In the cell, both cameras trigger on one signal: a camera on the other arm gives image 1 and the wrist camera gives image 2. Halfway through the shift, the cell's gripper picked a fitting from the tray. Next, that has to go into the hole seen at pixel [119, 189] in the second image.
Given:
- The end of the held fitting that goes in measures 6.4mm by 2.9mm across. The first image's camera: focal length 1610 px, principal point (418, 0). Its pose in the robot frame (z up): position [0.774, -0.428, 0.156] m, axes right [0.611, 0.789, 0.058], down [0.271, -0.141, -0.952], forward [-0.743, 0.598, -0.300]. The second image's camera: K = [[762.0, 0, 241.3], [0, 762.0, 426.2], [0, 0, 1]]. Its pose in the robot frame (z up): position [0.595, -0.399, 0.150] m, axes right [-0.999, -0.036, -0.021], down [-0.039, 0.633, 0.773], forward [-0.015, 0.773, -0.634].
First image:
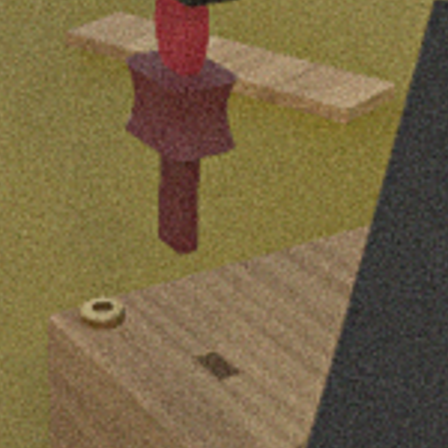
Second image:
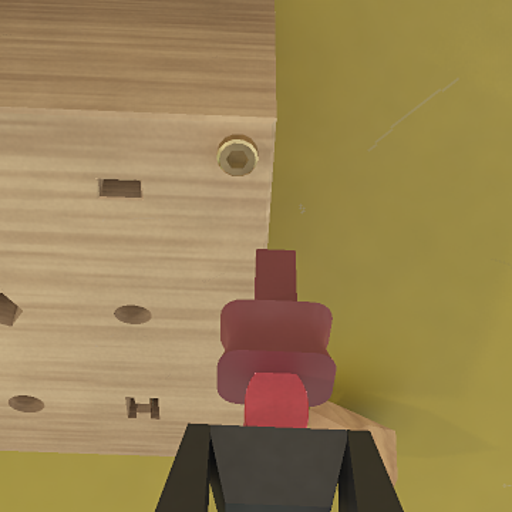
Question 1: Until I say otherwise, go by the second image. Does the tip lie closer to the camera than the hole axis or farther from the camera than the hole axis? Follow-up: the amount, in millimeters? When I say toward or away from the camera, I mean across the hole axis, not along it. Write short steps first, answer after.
The second image: tip at (275, 256), hole at (119, 189)
The first image: tip at (178, 245), hole at (217, 363)
Let g be the gap along the axis, d the offset away from the second image's camera, and s the offset to the right in the second image
s ≈ 25.8 mm
In the second image it looks 3.7 mm out along the axis: 0.57 g + 0.81 d - 0.15 s = 3.7
In the first image it looks 16.8 mm out along the axis: 0.86 g + 0.23 d + 0.45 s = 16.8
Solving: g = 4.4 mm, d = 6.3 mm
Answer: Farther, 6.3 mm
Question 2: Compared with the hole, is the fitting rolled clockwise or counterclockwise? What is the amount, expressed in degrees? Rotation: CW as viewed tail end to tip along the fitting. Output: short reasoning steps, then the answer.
Across its tip, its midline runs from (255, 255) to (294, 257)
Matched to the hole, that would run from (255, 255) to (294, 257)
So it's rolled about 0°
Answer: 0°
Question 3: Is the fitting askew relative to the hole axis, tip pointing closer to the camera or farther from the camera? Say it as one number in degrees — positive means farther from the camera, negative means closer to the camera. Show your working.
Tip at (275, 256)
30 mm back along its center line: (275, 393)
If it were straight, that would be at (276, 393)
The difference has a component of 0.0 px farther from the camera
At about 4.92 px/mm, that's 0.0 / 4.92 = 0.0 mm
Its tail end leans asin(0.0 / 30) = 0° that way
Answer: 0
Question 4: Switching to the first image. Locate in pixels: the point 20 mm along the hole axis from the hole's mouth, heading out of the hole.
(220, 225)
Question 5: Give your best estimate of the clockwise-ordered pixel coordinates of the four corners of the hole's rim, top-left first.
(194, 356), (214, 349), (241, 371), (220, 378)
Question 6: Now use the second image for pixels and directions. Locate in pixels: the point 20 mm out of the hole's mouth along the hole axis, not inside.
(102, 271)
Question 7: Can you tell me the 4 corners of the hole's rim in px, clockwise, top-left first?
(97, 179), (140, 181), (141, 199), (99, 197)
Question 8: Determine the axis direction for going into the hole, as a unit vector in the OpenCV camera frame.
[0.02, -0.77, 0.63]
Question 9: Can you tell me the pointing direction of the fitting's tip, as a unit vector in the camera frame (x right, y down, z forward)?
[0.03, -0.77, 0.63]
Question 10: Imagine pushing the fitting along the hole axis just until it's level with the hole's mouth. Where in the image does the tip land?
(275, 239)
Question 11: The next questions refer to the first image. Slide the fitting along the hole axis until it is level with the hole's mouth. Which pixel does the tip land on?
(177, 272)
